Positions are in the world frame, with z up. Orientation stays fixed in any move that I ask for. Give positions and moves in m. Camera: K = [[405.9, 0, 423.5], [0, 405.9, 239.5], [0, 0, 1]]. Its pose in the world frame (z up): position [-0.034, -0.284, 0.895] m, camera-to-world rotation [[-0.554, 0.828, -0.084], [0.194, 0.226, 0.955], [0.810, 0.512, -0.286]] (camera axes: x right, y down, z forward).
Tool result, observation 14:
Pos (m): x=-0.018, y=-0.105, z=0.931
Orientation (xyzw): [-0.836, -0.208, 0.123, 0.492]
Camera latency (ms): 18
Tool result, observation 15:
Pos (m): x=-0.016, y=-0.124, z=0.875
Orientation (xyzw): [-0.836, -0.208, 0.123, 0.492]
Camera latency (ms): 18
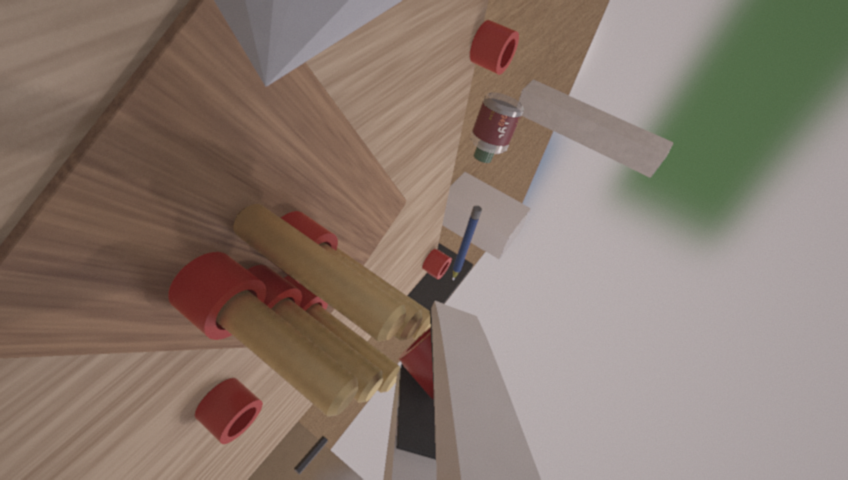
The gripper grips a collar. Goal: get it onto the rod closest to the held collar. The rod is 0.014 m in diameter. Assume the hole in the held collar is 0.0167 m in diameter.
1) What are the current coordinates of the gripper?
x=-0.016, y=-0.124, z=0.875
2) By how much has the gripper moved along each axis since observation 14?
x=0.002, y=-0.019, z=-0.056
